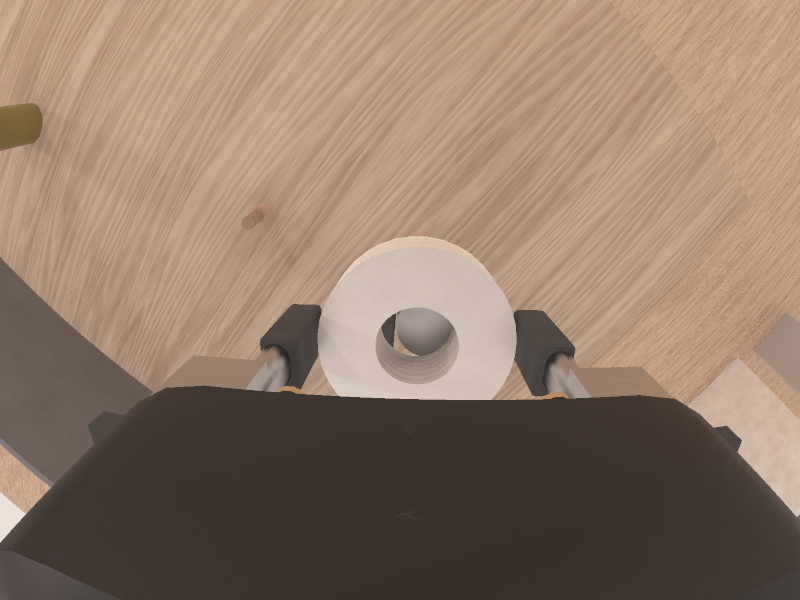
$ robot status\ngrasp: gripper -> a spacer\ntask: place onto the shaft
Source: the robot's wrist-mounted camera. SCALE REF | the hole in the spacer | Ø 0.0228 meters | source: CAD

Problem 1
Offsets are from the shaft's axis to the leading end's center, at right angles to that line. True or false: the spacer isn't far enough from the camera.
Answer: True
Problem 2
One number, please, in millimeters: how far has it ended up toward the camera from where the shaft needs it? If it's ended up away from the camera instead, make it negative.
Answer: +2 mm
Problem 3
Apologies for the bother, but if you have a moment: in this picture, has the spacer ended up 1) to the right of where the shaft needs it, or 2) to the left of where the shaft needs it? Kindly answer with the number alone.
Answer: 2
